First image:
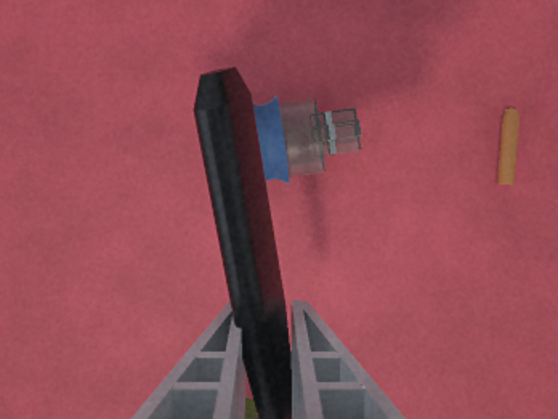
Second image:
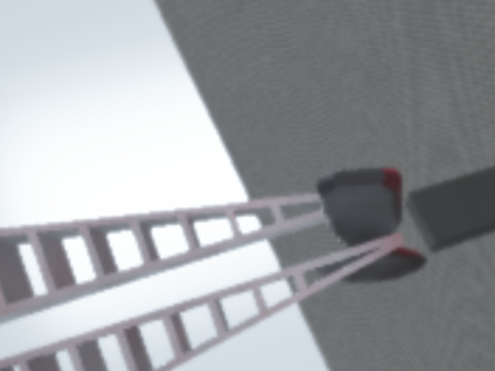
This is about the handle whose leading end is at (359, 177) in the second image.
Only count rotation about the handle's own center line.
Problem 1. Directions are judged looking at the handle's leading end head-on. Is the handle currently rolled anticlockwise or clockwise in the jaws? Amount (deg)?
clockwise, 14°
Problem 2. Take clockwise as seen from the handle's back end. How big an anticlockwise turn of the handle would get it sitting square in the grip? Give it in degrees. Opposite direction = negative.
-14
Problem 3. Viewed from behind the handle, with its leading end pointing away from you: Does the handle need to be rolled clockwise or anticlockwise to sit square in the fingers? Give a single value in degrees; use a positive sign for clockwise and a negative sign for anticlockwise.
+14
